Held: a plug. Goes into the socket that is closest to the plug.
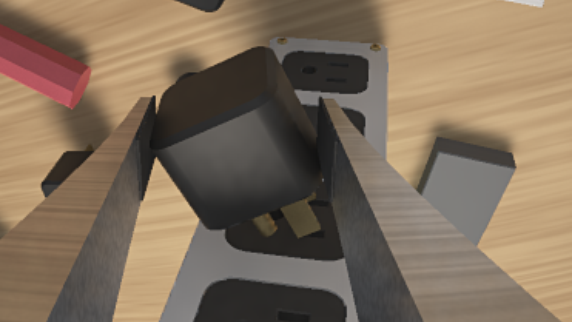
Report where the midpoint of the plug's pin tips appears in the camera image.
(289, 223)

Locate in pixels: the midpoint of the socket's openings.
(294, 214)

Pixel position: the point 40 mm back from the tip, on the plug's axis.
(218, 104)

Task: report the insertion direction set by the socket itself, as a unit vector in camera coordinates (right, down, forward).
[0.04, 0.86, 0.51]

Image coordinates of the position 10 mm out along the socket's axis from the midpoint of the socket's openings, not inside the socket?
(295, 187)

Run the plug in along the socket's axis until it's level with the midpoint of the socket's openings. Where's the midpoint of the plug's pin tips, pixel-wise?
(289, 236)

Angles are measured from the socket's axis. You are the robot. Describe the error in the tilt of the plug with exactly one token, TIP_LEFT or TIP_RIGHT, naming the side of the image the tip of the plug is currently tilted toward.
TIP_RIGHT

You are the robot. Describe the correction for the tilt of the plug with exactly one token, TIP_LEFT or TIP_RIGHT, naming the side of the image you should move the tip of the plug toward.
TIP_LEFT

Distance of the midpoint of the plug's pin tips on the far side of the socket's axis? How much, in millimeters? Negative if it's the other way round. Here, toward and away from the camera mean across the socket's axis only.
-8.7

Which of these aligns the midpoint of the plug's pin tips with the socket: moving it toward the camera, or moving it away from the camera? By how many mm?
Away, 8.7 mm

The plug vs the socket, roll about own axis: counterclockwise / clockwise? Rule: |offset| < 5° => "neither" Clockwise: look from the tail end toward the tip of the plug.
Counterclockwise

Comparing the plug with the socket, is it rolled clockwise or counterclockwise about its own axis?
Counterclockwise

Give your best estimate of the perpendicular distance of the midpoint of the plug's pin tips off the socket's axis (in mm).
8.8 mm
